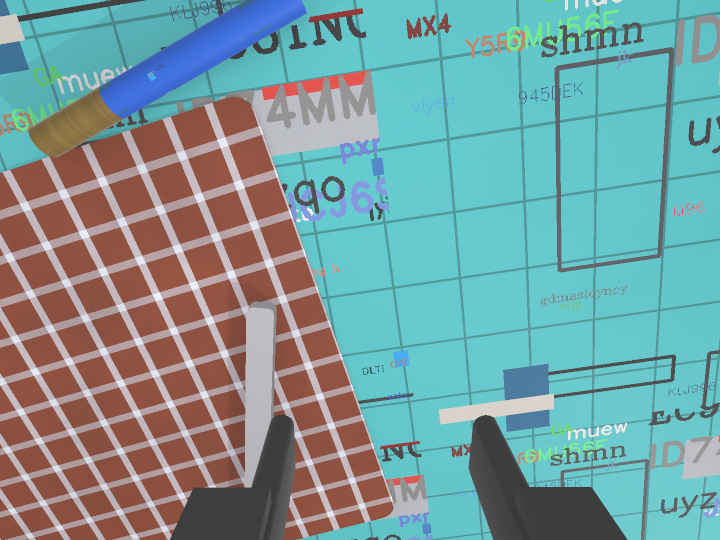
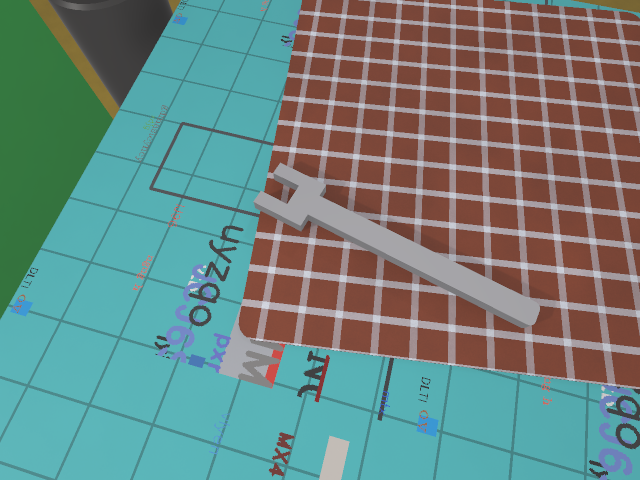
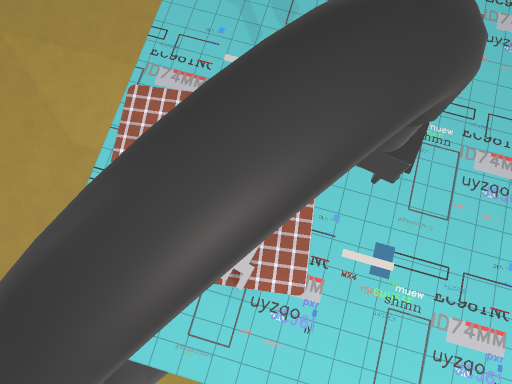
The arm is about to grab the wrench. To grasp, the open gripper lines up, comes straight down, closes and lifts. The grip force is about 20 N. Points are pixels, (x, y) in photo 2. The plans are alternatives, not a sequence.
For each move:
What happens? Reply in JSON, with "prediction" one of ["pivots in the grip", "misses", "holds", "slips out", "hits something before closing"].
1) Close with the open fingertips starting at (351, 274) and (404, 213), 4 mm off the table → {"prediction": "slips out"}
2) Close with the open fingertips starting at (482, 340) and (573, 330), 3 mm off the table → {"prediction": "slips out"}
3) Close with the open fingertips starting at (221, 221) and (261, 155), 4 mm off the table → {"prediction": "misses"}
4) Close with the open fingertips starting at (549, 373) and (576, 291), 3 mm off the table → {"prediction": "misses"}
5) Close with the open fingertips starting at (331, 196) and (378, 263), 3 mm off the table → {"prediction": "hits something before closing"}
